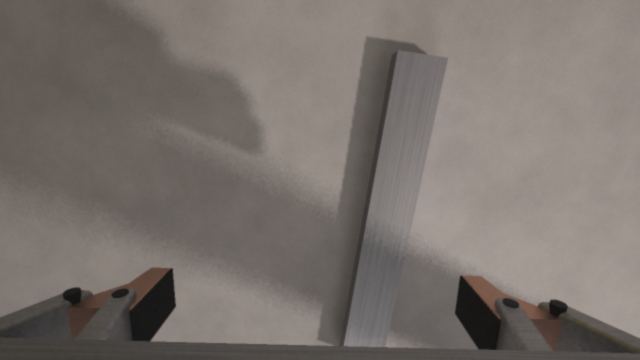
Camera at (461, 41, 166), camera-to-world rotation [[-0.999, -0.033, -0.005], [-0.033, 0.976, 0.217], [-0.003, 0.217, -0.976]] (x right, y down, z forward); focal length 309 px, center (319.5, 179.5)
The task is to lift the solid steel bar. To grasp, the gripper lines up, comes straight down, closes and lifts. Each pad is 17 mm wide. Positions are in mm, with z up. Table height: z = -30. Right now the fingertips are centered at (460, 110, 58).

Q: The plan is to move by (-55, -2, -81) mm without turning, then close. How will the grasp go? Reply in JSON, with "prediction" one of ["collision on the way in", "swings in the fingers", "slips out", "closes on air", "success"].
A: {"prediction": "success"}

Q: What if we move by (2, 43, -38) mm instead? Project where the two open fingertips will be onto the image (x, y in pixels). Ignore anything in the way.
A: (208, 320) and (413, 325)

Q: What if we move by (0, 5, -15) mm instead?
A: (191, 279) and (441, 286)

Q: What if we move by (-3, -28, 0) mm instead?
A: (178, 220) and (475, 227)
